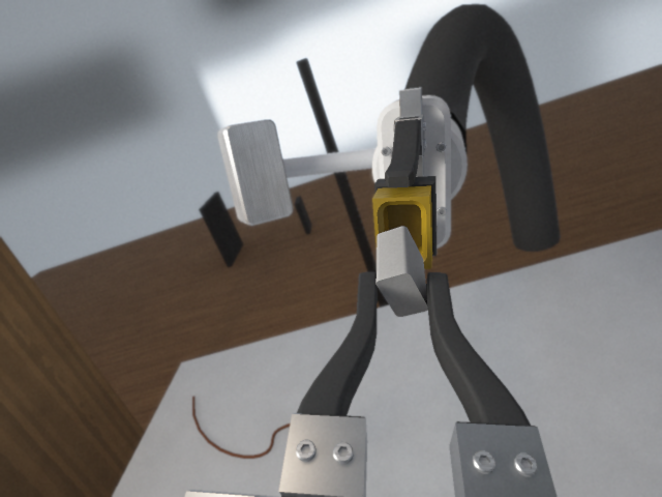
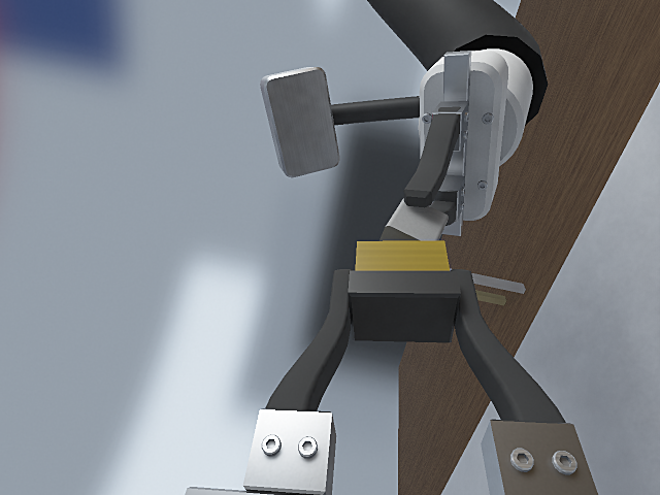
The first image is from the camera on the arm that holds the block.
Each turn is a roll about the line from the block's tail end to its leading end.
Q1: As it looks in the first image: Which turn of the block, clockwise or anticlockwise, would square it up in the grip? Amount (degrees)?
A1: 23° clockwise
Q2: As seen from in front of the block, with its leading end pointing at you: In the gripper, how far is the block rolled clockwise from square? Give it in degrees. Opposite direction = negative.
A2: +23
